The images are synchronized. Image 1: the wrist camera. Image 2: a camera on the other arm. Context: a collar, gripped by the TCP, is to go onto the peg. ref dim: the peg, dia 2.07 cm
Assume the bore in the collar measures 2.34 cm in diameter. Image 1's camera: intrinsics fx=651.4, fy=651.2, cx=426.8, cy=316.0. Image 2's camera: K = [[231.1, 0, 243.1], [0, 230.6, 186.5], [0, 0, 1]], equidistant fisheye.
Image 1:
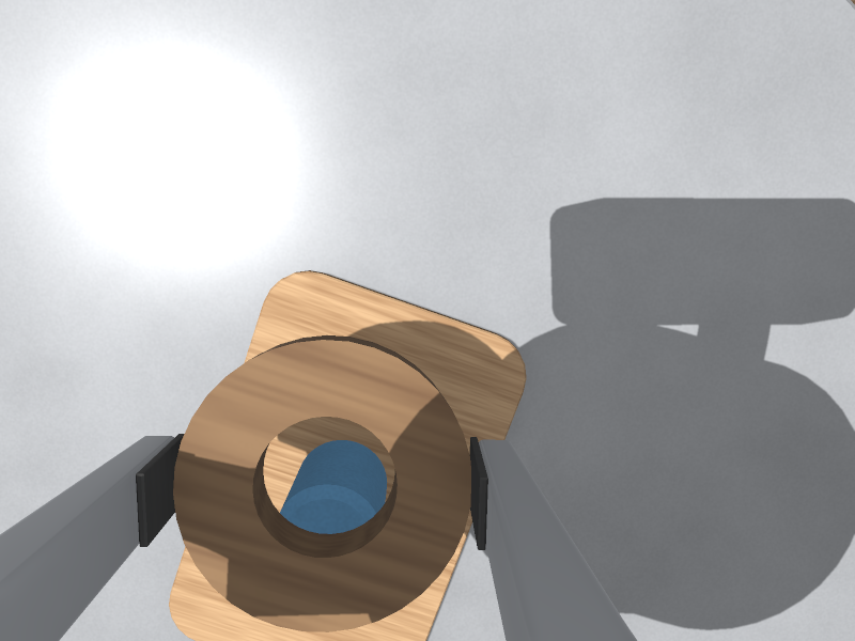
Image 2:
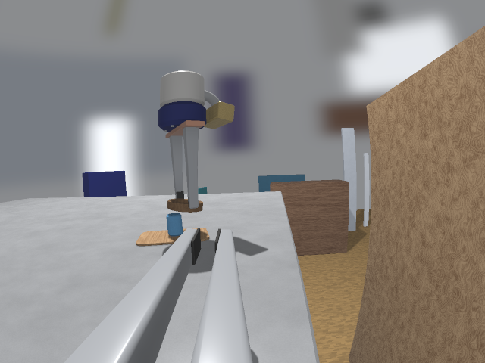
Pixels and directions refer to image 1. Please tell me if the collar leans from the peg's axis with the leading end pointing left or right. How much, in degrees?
2 deg left
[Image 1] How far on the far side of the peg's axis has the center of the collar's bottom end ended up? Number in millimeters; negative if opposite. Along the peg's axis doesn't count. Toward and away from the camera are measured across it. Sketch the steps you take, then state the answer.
Image 1: leading end at (329, 469), peg at (326, 539)
Image 2: leading end at (185, 208), peg at (173, 214)
Let g be the gap along the axis, d the offset away from image 1's camera, and s the offset to the right in image 1
s ≈ -3.2 mm
In image 1 it looks -11.6 mm out along the axis: 0.48 g + 0.87 d + 0.02 s = -11.6
In image 2 it looks 6.0 mm out along the axis: 0.98 g - 0.17 s = 6.0
Solving: g = 5.6 mm, d = -16.3 mm
So: -16.3
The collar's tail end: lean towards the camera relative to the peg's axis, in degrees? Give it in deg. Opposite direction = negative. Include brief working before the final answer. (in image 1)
Leading end at (329, 469)
10 mm back along its center line: (325, 486)
If it were straight, that would be at (321, 493)
The difference has a component of 7.4 px closer to the camera
At about 5.76 px/mm, that's 7.4 / 5.76 = 1.3 mm
Its tail end leans asin(1.3 / 10) = 7° that way, so its leading end points farther from the camera
So: 7
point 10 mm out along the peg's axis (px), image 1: (319, 568)
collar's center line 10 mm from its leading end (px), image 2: (185, 201)
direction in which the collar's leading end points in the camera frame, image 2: [-0.08, 0.99, 0.07]
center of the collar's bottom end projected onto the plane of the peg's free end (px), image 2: (185, 212)
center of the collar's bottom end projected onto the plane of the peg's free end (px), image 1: (333, 458)
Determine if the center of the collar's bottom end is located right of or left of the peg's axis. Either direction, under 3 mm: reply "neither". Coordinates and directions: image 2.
right
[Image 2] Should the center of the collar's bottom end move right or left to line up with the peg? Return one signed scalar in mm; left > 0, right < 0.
16.1
